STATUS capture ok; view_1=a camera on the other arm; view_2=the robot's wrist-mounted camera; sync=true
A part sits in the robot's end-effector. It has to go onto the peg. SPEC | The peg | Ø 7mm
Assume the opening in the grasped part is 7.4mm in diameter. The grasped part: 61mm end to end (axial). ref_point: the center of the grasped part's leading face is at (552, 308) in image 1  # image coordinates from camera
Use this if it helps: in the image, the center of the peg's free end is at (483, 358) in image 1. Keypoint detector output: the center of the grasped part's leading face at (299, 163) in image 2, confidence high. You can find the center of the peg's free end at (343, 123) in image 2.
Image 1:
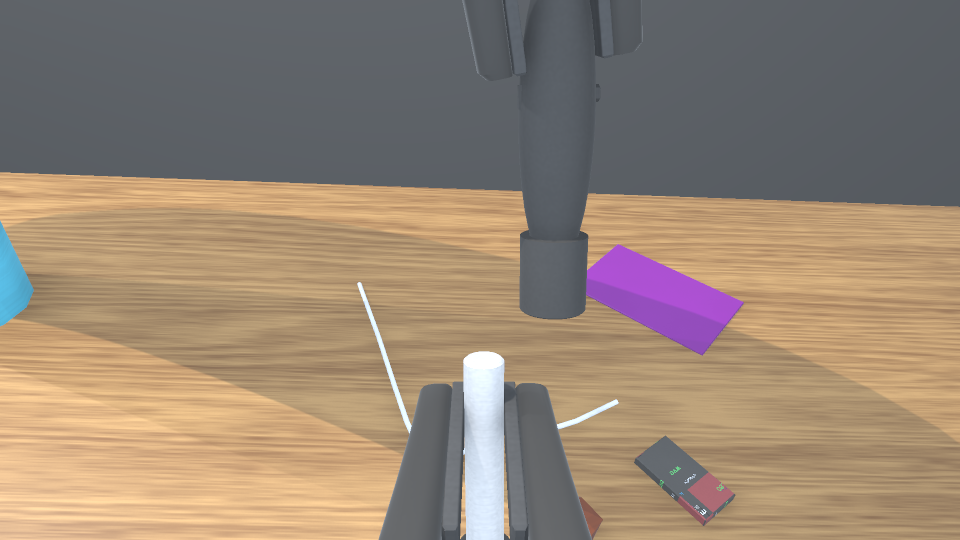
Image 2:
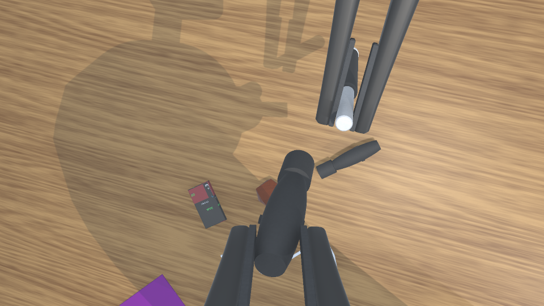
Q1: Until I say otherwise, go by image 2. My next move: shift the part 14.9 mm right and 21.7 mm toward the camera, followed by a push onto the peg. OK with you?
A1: Yes. It's already straight, so go ahead.
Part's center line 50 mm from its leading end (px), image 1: (558, 49)
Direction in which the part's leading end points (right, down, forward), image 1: [0.01, 0.96, 0.28]
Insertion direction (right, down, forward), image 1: [0.01, 0.96, 0.27]
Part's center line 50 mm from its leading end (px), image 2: (277, 240)
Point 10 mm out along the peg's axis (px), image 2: (342, 134)
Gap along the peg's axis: 1.3 mm
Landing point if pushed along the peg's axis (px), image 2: (299, 161)
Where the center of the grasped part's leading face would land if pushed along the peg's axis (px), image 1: (552, 314)
